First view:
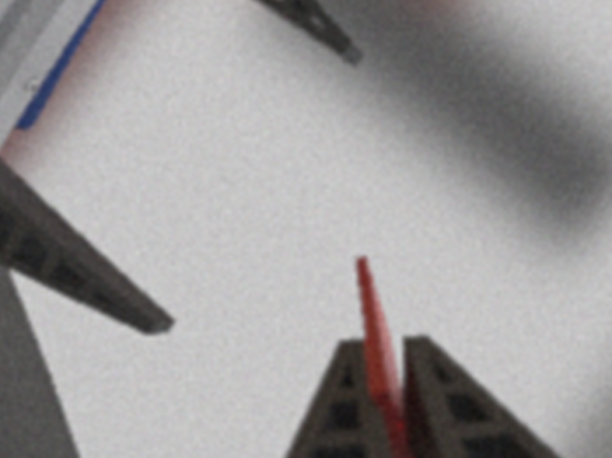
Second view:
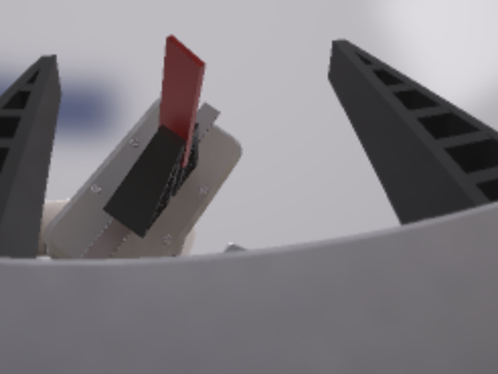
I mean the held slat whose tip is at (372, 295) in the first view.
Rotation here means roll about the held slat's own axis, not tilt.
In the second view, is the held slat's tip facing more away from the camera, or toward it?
Toward
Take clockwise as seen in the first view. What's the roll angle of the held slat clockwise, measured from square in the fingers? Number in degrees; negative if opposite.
-15
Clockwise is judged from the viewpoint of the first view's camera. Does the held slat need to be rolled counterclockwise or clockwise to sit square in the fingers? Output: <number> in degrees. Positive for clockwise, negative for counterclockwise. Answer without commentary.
15
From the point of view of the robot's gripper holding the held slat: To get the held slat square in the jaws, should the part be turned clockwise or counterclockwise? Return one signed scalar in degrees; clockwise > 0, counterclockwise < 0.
15
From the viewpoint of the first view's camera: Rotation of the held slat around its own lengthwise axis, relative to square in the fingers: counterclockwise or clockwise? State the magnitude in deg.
15° counterclockwise
